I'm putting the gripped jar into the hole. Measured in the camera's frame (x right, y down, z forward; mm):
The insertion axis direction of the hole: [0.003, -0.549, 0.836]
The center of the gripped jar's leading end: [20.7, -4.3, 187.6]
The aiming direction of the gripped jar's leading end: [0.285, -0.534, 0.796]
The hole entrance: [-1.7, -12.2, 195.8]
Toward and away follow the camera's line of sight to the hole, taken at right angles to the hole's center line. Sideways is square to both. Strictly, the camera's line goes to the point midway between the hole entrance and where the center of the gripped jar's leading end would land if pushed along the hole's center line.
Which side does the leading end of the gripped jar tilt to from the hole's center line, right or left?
right

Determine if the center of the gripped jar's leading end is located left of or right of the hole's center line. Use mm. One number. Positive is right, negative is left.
22.2

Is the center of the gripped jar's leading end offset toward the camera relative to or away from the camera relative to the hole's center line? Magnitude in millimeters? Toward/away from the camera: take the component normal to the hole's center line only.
4.1 mm away
